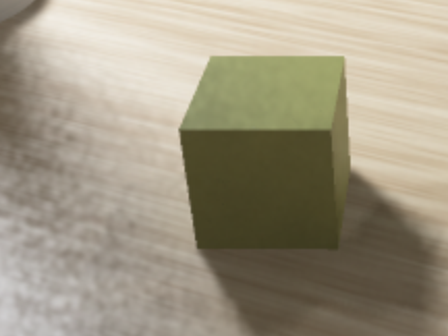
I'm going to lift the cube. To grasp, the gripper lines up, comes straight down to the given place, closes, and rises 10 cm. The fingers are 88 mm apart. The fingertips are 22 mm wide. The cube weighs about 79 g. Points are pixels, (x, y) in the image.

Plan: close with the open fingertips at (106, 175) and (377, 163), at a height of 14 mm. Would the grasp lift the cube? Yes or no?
Yes
